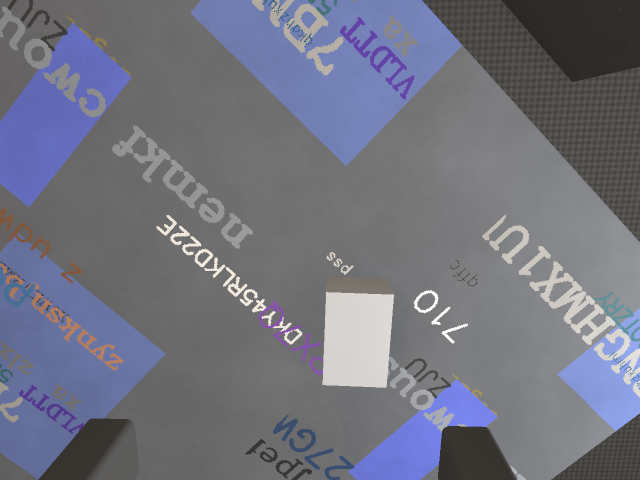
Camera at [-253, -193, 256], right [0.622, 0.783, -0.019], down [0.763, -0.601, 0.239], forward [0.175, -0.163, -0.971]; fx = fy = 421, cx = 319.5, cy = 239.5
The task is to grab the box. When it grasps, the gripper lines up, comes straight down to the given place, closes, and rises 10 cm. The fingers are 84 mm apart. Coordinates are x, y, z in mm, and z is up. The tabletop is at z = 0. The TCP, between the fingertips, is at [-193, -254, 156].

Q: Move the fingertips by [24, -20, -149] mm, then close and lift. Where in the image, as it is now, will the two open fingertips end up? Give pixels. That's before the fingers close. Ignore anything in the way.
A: [243, 320] and [375, 323]

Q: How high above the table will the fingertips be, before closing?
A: 7 mm

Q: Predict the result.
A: A finger hits the box on the way in.
